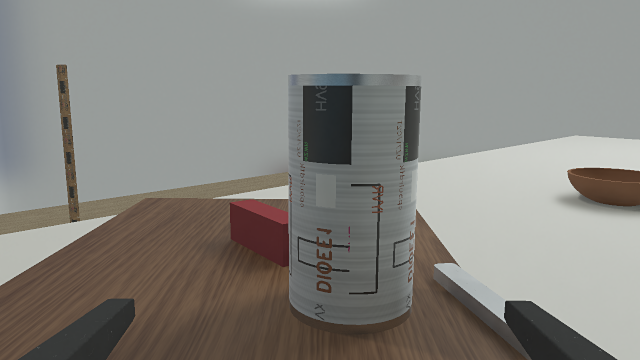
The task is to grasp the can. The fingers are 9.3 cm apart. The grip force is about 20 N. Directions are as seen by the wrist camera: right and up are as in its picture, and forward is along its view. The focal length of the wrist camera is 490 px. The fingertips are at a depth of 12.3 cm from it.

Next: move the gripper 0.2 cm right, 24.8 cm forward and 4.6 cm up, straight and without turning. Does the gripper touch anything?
Yes
